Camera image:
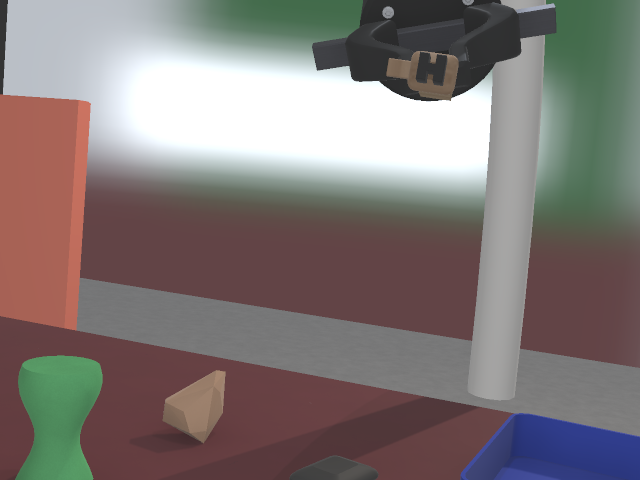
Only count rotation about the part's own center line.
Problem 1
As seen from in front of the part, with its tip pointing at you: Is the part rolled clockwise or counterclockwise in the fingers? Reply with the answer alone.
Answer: clockwise

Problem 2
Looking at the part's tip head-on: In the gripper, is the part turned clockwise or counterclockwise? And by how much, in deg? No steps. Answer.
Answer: clockwise, 17°

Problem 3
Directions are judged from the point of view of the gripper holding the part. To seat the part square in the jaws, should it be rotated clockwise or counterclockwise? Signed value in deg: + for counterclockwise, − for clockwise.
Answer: -17
